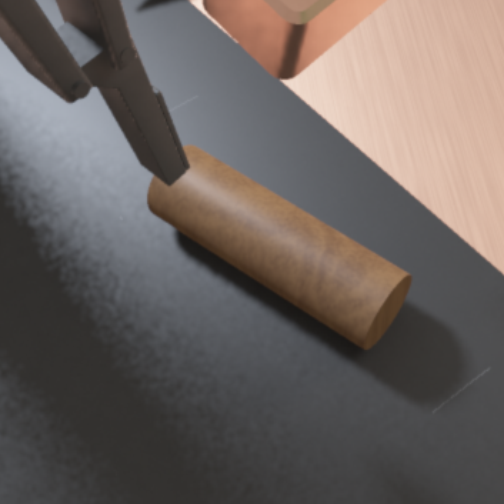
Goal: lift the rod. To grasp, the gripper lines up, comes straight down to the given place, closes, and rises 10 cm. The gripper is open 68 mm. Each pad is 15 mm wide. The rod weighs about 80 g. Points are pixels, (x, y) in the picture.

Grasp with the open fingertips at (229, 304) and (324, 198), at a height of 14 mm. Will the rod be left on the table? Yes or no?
No
